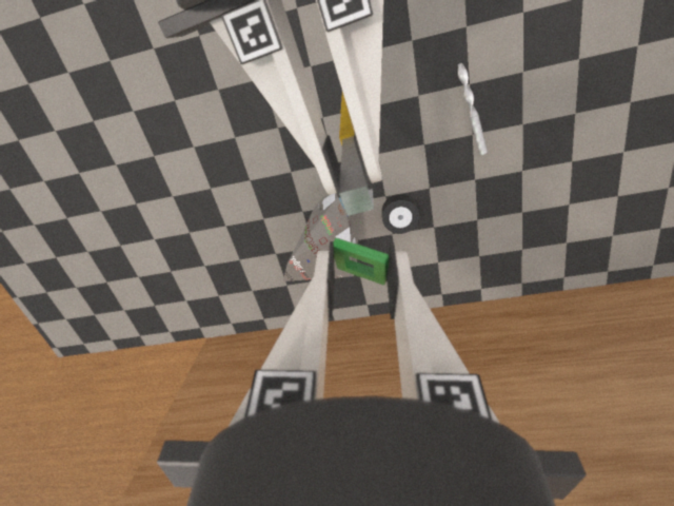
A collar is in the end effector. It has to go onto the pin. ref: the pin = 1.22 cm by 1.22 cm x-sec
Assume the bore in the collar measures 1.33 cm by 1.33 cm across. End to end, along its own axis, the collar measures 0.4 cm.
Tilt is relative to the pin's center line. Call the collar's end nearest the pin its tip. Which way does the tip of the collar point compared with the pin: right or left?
Right

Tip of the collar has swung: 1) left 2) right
2

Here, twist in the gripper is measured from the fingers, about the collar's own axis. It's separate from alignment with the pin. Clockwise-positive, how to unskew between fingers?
+5°

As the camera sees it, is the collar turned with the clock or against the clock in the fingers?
against

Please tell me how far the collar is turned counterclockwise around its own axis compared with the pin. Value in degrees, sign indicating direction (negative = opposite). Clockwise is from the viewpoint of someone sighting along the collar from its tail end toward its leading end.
-18

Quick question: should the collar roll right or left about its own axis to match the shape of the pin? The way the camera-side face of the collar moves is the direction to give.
left

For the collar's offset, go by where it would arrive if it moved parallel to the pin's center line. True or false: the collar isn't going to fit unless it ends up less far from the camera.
True

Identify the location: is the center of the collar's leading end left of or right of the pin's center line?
right

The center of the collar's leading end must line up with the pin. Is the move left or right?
left

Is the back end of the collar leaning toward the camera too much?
No

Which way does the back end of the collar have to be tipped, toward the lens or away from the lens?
Toward the lens
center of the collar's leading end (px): (362, 257)
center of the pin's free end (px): (356, 201)
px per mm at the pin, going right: 2.3
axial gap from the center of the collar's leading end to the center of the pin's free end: 21 mm
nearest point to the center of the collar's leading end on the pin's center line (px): (357, 228)
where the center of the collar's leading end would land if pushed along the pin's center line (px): (362, 229)
